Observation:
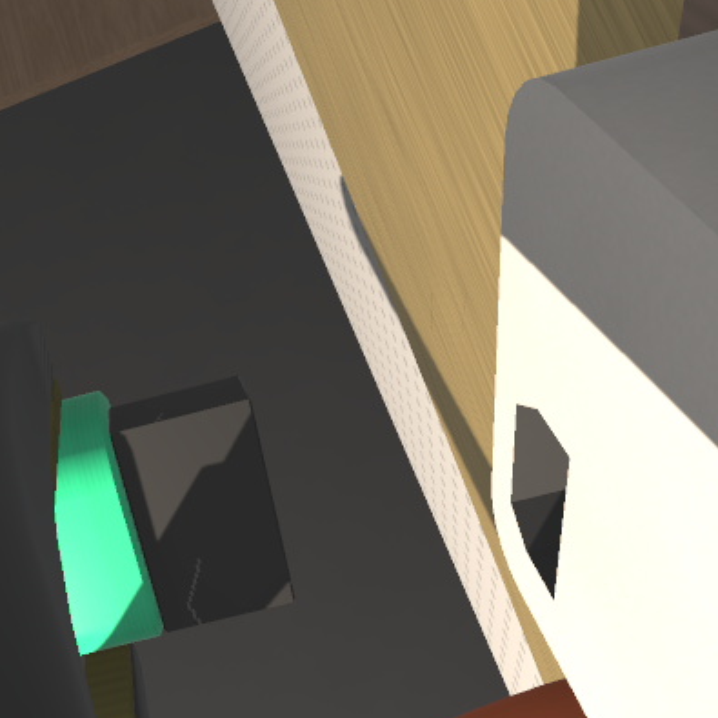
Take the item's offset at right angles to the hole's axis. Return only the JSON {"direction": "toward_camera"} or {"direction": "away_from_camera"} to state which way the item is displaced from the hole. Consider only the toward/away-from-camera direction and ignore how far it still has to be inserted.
{"direction": "toward_camera"}
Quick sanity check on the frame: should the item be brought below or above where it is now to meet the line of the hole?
Below
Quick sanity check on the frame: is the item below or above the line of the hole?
Above
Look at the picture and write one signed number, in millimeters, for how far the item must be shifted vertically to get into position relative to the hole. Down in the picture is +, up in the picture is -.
+8.4 mm
